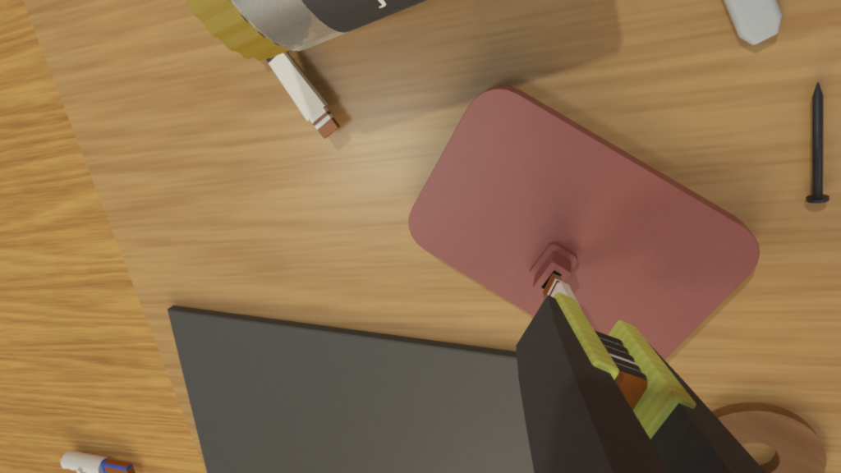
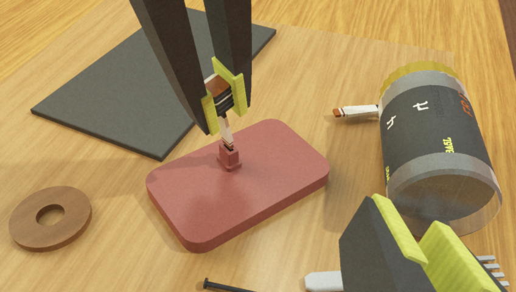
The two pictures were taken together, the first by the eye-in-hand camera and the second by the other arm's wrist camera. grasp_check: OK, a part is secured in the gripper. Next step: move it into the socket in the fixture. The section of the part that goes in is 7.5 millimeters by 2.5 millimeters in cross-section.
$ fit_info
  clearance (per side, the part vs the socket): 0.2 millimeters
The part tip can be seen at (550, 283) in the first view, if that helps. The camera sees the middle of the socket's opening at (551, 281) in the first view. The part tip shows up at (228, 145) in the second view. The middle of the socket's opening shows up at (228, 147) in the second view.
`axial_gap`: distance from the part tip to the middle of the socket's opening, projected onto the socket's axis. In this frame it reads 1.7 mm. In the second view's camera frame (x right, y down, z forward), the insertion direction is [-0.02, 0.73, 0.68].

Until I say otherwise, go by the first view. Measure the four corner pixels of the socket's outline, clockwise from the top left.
(554, 269), (561, 274), (548, 292), (540, 287)
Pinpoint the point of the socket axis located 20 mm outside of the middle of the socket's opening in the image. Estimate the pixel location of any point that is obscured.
(548, 310)
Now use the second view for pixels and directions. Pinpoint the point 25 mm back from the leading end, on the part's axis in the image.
(223, 122)
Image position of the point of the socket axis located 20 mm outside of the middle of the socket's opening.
(227, 123)
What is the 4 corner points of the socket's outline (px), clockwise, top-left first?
(223, 144), (227, 142), (234, 150), (230, 151)
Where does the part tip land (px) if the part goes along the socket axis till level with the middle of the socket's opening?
(228, 147)
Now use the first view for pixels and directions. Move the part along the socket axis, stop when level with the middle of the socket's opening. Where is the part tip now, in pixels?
(550, 281)
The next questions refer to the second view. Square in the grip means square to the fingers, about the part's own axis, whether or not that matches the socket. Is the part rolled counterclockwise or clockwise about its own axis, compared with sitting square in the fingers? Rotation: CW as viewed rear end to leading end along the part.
counterclockwise
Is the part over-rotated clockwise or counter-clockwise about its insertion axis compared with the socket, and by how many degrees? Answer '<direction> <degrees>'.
counter-clockwise 7
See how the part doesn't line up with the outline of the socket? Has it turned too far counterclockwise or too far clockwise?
counterclockwise
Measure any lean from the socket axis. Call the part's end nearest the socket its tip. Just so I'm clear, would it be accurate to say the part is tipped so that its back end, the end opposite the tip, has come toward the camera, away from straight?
Yes
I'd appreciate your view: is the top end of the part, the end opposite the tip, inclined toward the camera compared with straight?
Yes
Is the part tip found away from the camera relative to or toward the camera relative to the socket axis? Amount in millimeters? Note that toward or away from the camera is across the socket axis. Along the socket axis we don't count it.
0.2 mm away
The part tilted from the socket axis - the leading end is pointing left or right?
right
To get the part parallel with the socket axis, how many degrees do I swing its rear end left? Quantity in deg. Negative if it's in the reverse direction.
-6
